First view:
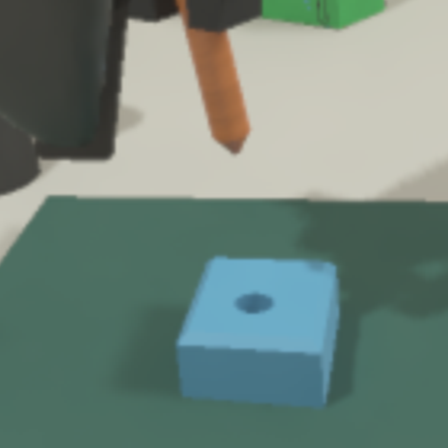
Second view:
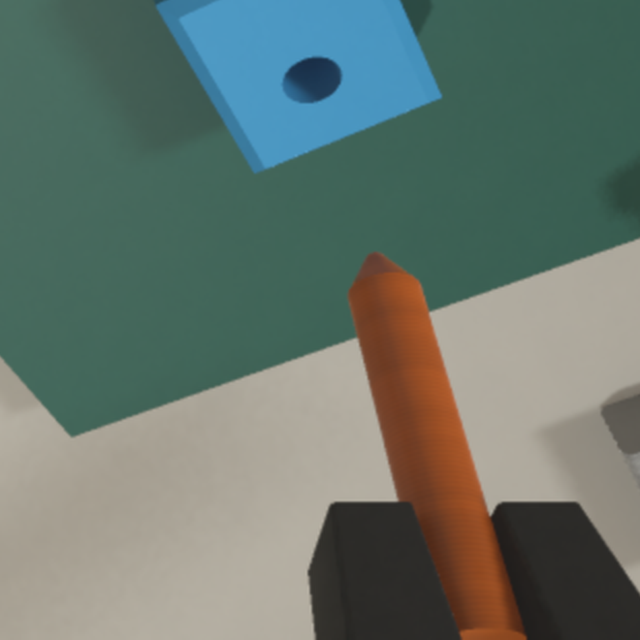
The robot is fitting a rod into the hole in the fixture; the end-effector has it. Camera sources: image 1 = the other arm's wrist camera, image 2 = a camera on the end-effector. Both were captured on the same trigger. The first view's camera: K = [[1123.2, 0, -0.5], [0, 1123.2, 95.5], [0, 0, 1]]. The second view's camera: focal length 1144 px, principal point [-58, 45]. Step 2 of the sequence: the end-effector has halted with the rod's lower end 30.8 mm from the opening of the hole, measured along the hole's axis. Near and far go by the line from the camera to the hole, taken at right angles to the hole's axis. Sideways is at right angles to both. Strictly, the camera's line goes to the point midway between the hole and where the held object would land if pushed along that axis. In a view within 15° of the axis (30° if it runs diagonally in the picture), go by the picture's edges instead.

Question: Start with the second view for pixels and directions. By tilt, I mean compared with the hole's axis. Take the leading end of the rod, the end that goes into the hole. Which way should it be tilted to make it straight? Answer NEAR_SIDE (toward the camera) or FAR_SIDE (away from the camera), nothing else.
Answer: FAR_SIDE
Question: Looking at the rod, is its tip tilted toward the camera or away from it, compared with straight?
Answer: toward
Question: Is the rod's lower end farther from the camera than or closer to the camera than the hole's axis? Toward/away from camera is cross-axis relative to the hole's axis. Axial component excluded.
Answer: closer
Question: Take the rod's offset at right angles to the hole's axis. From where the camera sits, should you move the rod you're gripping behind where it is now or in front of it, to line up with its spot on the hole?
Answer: Behind
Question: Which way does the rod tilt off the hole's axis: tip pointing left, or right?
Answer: right
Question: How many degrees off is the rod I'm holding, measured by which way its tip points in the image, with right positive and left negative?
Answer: 6°
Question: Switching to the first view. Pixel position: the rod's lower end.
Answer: [236, 152]
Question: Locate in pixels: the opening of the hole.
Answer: [254, 303]
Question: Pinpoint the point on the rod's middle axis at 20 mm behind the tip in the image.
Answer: [212, 55]
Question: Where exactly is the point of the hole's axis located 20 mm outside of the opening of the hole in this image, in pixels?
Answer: [246, 208]
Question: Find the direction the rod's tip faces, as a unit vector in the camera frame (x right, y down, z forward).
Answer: [0.29, 0.88, 0.37]
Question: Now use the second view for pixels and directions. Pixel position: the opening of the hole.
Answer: [312, 80]
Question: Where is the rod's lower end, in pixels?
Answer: [374, 256]
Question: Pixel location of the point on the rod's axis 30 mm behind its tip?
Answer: [453, 547]
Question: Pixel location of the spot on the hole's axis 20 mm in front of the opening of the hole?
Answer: [358, 188]
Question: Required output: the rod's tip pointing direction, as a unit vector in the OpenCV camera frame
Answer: [0.04, -0.71, 0.70]
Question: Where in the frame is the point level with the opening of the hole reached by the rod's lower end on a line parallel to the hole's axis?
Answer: [300, 77]
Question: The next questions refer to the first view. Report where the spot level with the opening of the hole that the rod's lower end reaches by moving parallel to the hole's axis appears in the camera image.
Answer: [248, 299]
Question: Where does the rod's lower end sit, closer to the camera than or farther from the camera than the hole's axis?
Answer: farther
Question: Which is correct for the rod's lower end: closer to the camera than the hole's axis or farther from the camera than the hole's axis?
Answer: farther
